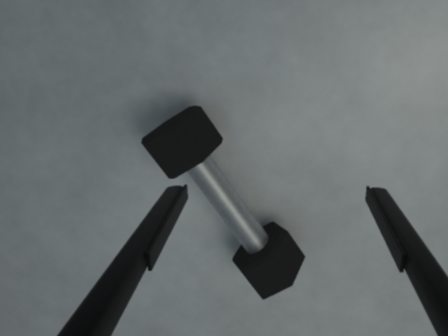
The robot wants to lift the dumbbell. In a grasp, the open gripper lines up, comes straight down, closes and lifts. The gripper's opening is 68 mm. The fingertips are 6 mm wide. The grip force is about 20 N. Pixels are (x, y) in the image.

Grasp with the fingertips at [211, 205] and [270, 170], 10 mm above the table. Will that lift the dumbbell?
Yes.
